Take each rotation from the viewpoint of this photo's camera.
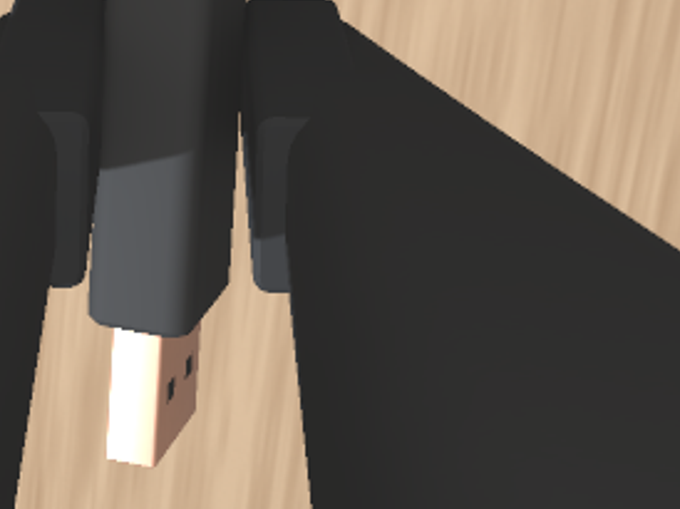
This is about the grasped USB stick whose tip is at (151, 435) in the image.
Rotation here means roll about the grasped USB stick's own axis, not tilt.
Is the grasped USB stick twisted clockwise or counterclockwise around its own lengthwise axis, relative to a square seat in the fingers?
Clockwise

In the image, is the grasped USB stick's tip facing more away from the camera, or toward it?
Away
